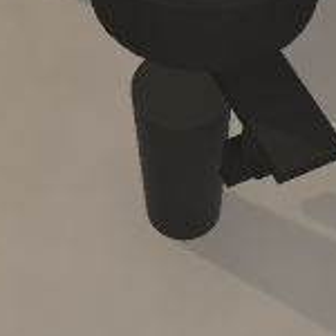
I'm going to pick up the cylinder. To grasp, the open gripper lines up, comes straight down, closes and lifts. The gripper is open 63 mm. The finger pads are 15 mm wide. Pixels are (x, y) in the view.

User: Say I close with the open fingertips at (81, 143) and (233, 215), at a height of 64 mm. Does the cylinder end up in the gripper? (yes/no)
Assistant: no
